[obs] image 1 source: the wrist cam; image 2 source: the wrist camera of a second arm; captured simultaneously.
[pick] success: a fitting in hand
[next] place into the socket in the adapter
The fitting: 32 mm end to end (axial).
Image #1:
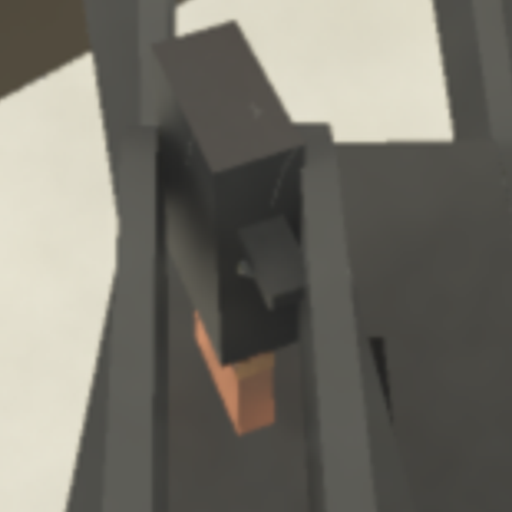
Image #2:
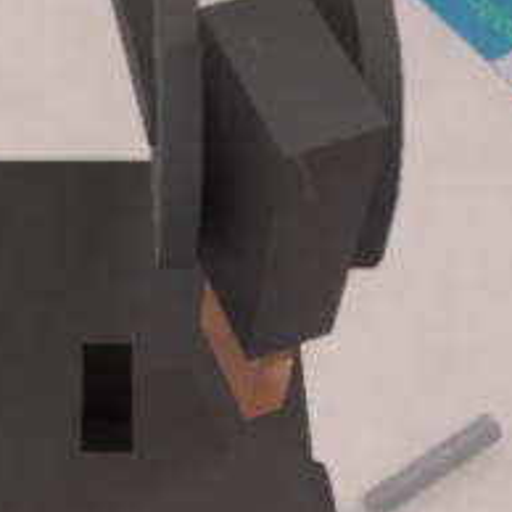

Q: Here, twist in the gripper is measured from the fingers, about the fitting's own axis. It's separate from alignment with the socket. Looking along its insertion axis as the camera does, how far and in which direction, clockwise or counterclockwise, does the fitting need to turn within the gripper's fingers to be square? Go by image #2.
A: It needs to turn 21° clockwise in the fingers.

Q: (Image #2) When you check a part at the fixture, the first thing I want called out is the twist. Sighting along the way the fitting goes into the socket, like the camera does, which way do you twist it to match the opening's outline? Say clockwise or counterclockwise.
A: clockwise

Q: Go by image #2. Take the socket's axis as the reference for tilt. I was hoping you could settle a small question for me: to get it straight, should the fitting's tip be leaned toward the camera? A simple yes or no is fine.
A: Yes

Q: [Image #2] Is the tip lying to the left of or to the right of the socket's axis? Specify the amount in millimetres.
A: Right, 9 mm

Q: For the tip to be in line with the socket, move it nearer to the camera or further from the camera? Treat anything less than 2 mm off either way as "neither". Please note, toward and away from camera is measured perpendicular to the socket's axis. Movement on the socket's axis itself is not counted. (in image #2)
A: neither

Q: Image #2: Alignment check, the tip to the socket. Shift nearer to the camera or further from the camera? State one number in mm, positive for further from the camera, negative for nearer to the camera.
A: -1

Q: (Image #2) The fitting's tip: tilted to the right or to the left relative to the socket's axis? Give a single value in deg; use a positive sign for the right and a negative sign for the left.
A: 0
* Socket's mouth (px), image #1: (364, 396)
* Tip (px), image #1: (234, 382)
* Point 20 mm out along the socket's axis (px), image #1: (377, 251)
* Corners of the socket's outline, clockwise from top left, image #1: (333, 337), (383, 337), (396, 459), (343, 459)
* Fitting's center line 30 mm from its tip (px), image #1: (225, 109)
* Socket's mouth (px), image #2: (106, 396)
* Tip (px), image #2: (239, 367)
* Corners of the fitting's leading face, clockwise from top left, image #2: (202, 328), (234, 318), (278, 408), (246, 419)
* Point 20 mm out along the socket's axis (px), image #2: (104, 221)
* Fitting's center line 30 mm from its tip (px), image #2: (288, 85)
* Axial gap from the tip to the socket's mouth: 3 mm
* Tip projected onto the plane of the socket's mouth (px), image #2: (236, 391)
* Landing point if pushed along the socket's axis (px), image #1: (234, 402)
